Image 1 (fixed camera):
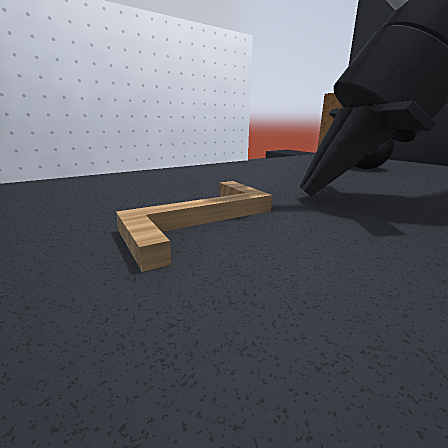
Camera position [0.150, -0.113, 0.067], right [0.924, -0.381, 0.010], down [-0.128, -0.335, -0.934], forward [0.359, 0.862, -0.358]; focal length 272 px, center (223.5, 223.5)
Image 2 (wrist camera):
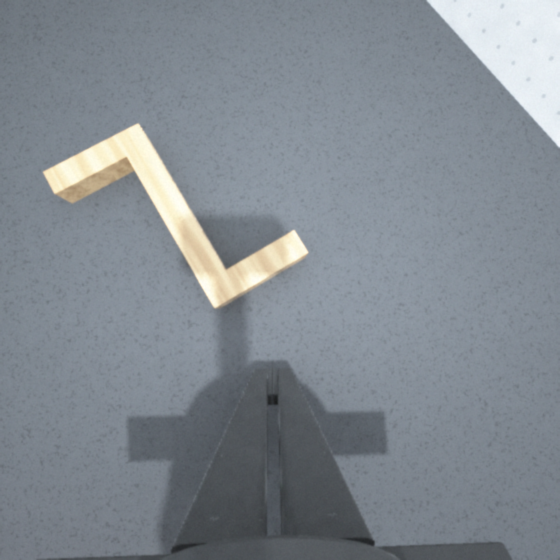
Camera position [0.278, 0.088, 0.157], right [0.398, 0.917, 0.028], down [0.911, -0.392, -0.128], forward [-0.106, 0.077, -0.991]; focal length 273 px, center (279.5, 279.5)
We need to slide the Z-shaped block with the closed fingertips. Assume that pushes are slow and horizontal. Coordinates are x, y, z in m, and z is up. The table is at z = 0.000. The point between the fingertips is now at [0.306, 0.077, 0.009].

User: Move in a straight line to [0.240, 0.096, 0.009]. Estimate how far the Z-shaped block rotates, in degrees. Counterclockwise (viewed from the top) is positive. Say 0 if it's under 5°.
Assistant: 11
